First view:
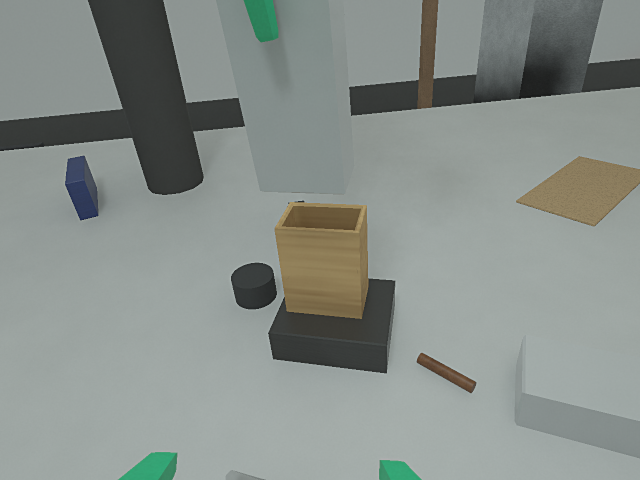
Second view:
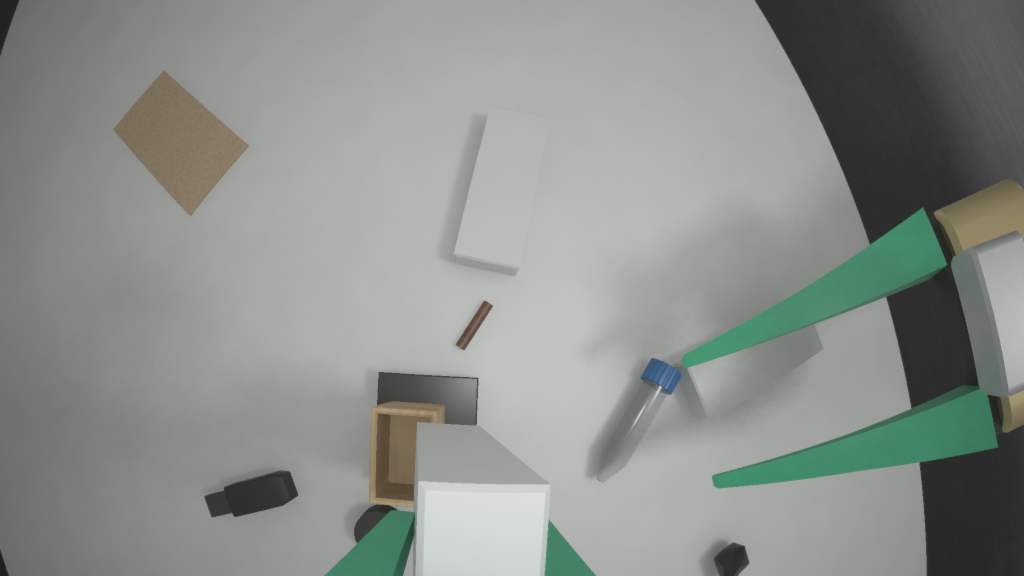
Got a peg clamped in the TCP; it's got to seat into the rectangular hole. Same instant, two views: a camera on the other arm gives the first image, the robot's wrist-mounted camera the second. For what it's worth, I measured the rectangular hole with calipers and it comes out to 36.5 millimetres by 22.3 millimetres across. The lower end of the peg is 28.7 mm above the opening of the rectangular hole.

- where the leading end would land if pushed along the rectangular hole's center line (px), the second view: (450, 460)
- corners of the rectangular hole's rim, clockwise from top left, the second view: (377, 413), (430, 417), (427, 502), (374, 498)
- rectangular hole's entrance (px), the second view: (401, 458)
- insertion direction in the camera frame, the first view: [0.07, 0.84, 0.53]
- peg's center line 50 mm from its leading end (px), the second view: (457, 512)
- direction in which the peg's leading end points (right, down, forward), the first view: [0.11, 0.77, 0.63]
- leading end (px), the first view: (308, 180)
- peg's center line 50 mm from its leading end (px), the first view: (290, 59)
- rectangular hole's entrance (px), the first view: (321, 215)

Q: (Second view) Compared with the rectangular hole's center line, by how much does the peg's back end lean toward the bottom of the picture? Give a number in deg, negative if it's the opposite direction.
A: +1
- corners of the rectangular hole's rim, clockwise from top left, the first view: (293, 204), (361, 206), (354, 229), (280, 225)
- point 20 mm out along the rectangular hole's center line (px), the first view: (318, 179)

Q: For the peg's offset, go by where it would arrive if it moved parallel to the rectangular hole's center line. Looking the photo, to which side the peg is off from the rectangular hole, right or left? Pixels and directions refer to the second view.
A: Right

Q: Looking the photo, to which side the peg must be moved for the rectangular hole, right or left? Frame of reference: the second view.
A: Left
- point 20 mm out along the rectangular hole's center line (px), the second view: (393, 467)
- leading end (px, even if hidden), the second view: (445, 473)
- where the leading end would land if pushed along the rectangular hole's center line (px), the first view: (313, 237)

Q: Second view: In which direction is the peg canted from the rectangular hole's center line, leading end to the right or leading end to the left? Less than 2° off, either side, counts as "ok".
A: left

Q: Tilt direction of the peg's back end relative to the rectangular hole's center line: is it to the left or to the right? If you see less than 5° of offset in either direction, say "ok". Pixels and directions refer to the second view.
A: right
